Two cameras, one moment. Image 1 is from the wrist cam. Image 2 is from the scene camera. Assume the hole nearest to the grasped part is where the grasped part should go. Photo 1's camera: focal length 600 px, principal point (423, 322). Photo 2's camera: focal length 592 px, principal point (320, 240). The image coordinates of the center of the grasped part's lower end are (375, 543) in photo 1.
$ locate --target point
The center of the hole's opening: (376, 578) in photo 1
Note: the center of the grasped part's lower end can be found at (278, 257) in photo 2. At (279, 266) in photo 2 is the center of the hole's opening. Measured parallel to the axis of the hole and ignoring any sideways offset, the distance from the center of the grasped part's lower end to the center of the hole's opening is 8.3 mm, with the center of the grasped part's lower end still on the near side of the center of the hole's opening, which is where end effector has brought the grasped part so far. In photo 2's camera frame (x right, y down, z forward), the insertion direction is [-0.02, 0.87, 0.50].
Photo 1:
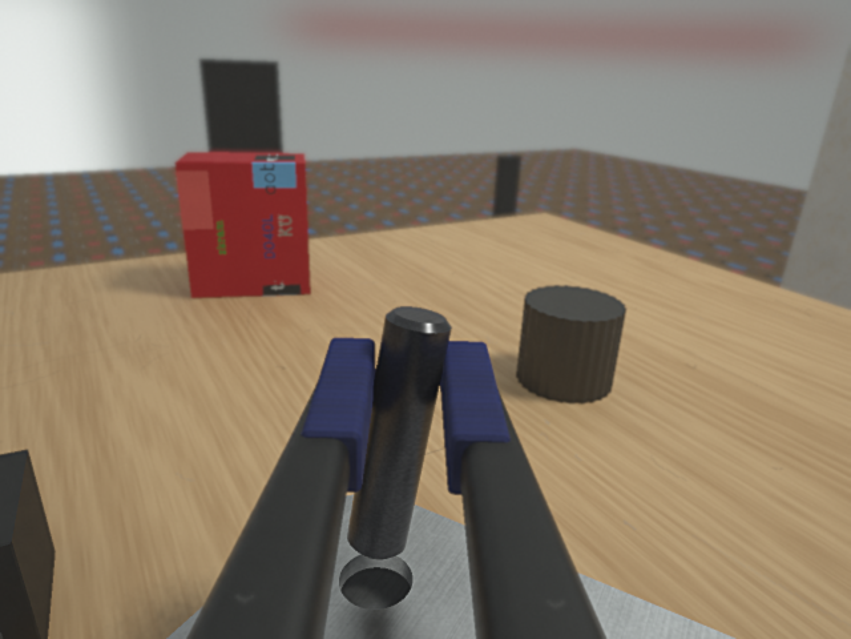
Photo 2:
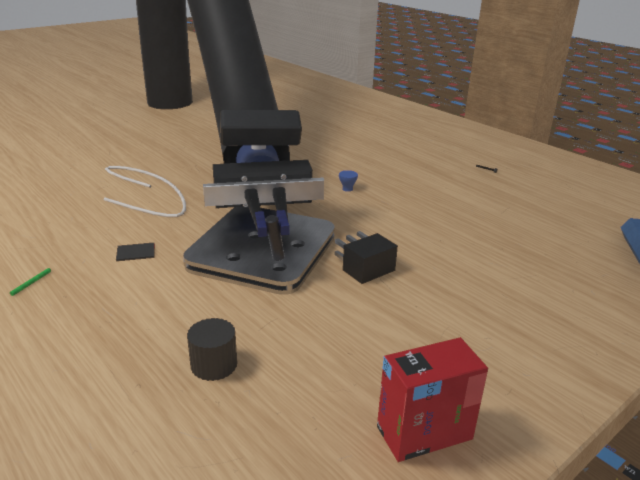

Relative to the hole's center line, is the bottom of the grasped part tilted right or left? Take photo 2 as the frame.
Right
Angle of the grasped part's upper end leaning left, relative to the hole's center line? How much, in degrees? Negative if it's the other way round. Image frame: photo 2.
7.8
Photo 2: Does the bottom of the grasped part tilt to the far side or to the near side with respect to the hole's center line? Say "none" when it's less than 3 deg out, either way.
Far side
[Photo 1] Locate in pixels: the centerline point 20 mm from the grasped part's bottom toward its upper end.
(396, 435)
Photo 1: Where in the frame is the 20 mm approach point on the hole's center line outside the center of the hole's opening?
(376, 484)
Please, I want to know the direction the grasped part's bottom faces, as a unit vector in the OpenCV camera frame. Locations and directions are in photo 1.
[-0.18, 0.94, 0.28]
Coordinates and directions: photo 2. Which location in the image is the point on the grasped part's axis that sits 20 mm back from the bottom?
(275, 238)
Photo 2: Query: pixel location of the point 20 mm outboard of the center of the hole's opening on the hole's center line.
(278, 245)
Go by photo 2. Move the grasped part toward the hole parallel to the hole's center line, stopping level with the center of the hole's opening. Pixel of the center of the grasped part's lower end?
(279, 266)
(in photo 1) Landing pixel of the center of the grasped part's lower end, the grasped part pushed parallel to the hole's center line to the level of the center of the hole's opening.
(375, 581)
